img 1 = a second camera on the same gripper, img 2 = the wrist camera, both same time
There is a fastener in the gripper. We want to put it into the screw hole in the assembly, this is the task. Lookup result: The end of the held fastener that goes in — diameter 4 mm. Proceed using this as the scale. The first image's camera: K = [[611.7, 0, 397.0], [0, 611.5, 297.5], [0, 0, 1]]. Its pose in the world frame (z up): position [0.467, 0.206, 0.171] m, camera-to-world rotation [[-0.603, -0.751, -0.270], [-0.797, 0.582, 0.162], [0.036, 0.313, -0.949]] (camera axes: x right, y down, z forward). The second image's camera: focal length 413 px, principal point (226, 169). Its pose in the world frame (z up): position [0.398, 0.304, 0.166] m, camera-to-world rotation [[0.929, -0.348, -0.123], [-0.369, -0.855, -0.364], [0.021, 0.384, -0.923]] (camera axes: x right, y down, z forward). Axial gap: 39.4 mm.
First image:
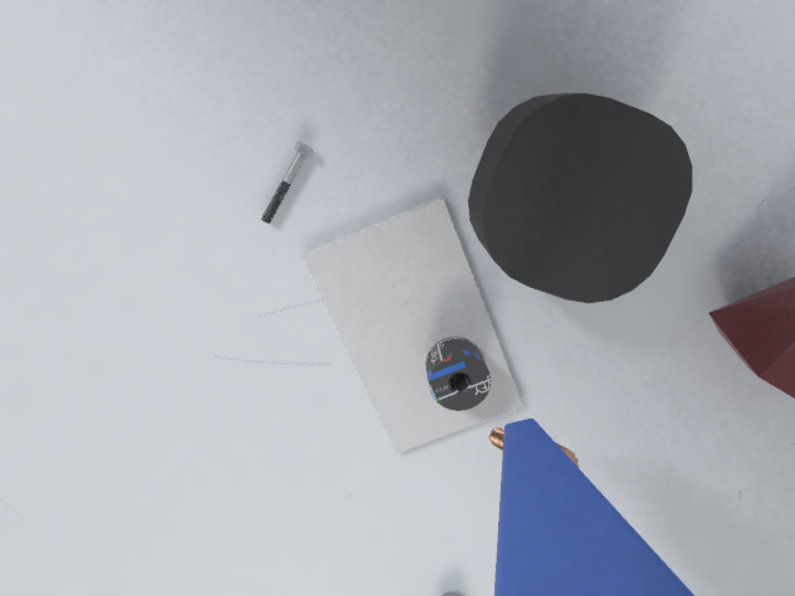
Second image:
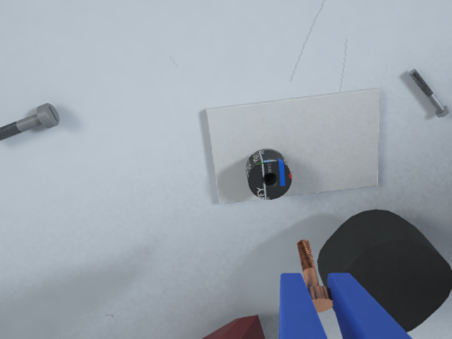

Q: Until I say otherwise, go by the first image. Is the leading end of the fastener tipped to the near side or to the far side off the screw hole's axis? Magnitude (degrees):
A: Hard to tell from this view: somewhere between 22° to the near side and 13° to the far side. I'd look again from closer, or from another side.

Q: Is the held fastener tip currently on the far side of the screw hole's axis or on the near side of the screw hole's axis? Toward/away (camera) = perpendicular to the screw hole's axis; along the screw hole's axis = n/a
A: near side

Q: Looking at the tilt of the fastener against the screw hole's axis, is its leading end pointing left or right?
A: left

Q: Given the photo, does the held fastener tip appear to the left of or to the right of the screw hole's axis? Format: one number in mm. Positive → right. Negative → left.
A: 4

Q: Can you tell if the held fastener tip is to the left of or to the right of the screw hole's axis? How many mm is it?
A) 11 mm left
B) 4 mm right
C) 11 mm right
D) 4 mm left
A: B
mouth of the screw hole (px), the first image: (460, 383)
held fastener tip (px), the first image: (495, 435)
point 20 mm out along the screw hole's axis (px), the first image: (470, 418)
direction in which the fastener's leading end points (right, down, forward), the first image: [-0.42, -0.13, 0.90]
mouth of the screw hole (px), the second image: (269, 180)
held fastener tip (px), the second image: (302, 242)
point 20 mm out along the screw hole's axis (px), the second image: (276, 203)
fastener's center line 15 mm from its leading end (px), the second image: (312, 286)
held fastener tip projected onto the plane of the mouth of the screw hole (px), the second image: (284, 189)
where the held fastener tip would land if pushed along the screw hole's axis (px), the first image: (469, 361)

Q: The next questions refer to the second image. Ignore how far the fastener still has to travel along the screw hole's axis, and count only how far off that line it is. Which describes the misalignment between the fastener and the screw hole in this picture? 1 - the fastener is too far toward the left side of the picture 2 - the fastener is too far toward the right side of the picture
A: 2

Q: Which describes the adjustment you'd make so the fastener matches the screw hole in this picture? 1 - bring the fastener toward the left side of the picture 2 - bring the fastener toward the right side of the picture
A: 1
